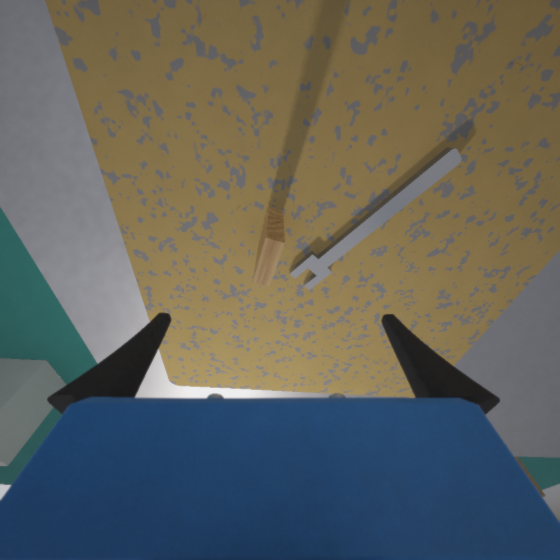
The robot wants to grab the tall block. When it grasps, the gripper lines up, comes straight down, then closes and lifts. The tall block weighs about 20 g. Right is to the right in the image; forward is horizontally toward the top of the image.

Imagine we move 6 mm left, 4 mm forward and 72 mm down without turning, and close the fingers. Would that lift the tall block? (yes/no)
yes

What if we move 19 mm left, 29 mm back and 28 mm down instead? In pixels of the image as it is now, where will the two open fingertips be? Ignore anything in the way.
(170, 318) and (327, 318)

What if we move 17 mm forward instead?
(159, 289) and (391, 290)
